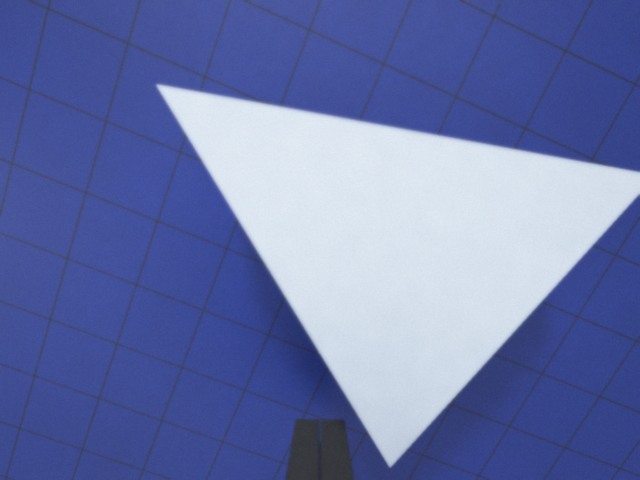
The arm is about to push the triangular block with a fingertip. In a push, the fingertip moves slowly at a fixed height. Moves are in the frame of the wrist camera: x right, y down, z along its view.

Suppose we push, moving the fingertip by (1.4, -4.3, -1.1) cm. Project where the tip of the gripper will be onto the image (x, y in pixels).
(377, 279)

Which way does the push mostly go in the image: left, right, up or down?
up

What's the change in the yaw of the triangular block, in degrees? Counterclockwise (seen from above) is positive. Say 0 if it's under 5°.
29
